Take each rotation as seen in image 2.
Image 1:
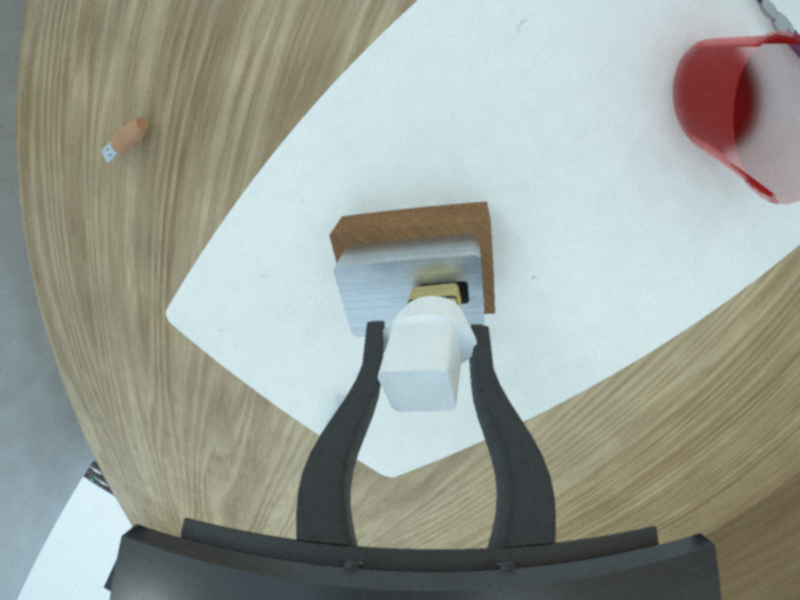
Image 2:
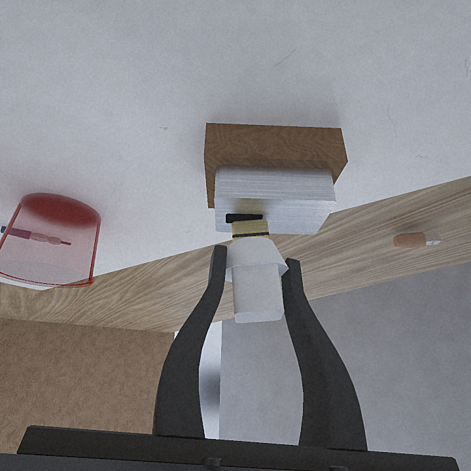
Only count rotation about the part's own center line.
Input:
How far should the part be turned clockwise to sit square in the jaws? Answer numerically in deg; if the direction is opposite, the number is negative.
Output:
16

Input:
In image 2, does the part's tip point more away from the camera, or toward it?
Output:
away

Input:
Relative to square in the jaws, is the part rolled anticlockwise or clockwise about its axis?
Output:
anticlockwise
